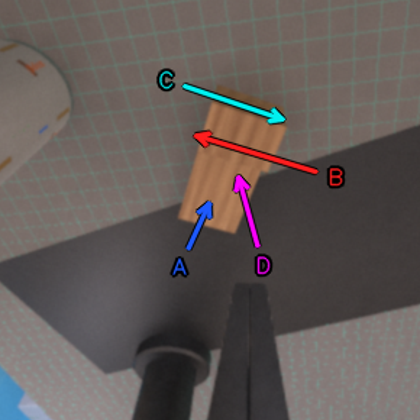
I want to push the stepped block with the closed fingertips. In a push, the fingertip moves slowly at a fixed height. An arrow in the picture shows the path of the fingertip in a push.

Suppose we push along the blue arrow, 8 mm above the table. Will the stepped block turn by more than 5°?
No
